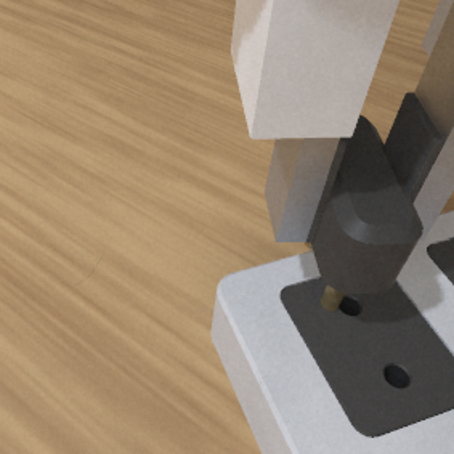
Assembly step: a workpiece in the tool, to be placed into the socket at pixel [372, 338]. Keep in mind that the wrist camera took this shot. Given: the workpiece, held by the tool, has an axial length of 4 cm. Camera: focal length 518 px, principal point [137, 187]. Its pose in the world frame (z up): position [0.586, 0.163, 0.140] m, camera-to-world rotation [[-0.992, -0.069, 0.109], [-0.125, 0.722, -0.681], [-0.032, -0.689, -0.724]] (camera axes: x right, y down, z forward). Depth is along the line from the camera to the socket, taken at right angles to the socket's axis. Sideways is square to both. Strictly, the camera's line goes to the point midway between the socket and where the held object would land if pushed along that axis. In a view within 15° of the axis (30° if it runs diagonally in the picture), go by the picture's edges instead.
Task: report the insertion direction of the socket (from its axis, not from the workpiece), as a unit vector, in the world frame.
[0.00, 0.00, -1.00]
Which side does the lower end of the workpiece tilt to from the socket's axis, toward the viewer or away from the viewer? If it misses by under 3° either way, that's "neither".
neither
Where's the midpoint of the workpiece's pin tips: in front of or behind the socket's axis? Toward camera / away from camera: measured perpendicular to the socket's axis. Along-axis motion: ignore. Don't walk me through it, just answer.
behind
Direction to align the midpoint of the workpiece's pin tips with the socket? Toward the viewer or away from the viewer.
toward
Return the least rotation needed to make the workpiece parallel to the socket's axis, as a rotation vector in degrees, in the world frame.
[0, 0, 0]
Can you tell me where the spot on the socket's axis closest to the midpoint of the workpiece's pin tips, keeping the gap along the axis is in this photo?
[372, 338]
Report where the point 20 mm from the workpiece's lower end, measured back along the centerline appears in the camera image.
[338, 224]
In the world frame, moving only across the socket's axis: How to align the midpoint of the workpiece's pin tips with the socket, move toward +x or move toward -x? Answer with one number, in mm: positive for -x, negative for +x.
10.2
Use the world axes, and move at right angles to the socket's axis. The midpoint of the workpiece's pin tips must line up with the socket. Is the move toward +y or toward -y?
+y
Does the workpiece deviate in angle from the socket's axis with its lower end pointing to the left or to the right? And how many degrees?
0°
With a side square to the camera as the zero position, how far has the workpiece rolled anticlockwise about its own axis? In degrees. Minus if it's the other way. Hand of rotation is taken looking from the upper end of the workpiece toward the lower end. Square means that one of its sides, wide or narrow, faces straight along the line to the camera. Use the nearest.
30
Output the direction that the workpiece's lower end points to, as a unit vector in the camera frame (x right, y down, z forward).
[0.03, 0.69, 0.72]
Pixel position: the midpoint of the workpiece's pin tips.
[320, 272]
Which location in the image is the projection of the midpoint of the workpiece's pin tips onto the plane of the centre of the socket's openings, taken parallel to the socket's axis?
[319, 273]
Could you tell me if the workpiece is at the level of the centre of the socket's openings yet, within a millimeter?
yes
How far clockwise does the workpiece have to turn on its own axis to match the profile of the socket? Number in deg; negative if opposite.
-17
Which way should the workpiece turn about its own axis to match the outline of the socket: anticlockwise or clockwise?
anticlockwise
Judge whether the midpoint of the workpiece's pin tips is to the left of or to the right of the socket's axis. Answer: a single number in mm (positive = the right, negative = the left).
-17.3
